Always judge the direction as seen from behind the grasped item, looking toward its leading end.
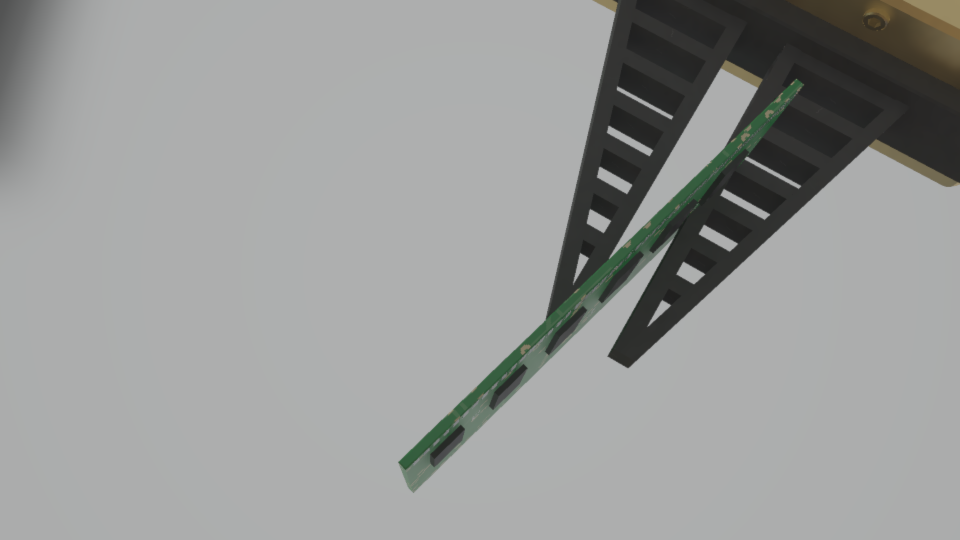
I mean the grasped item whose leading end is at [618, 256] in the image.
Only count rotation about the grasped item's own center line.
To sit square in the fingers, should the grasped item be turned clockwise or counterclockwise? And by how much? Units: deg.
Clockwise, 15 deg
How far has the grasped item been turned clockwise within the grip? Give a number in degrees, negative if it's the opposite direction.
-15
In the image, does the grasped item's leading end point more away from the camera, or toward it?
Toward
